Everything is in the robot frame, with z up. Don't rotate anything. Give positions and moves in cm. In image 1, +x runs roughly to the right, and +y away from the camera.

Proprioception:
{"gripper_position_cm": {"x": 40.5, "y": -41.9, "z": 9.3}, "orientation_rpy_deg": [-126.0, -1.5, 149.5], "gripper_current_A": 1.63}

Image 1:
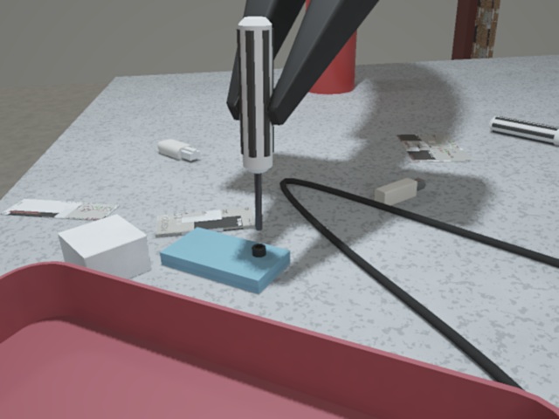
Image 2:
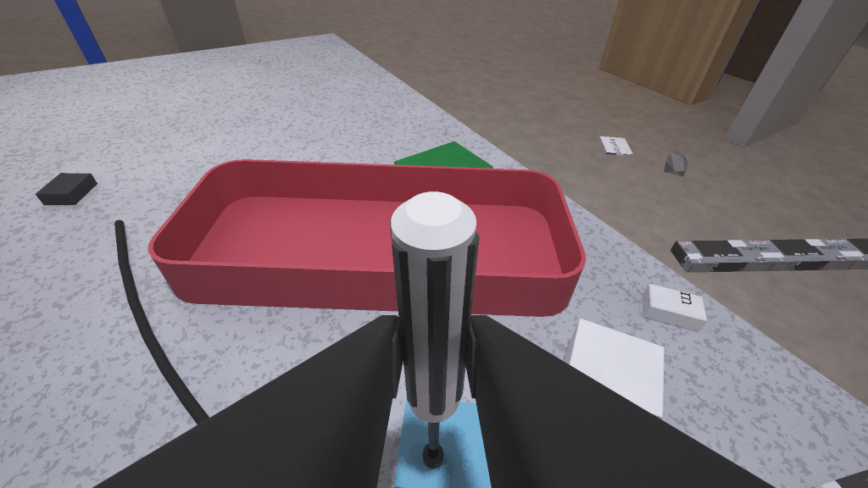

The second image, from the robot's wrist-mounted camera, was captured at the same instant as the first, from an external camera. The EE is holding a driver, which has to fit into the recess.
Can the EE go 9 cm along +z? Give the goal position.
{"x": 40.5, "y": -41.9, "z": 18.3}
